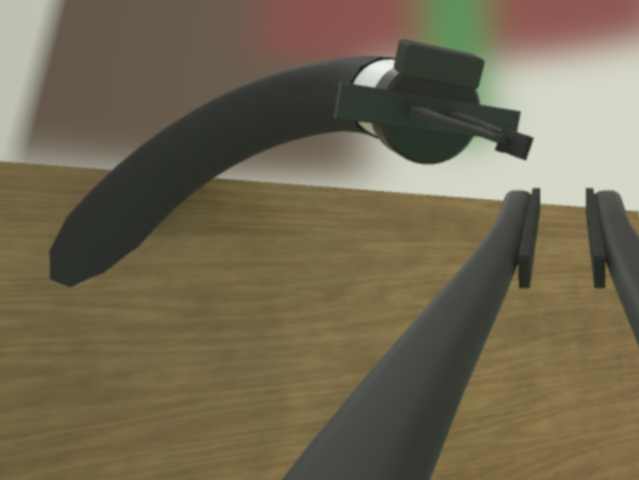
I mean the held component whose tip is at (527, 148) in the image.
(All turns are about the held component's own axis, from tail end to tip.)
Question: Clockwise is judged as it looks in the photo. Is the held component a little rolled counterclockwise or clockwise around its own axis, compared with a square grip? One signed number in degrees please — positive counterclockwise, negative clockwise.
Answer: -10

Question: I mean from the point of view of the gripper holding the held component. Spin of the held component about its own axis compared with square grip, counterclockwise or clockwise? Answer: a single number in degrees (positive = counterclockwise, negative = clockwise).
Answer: 10

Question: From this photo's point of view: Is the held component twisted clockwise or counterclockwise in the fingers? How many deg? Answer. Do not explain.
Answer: 10° clockwise

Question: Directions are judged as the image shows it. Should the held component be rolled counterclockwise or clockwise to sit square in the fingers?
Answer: Counterclockwise
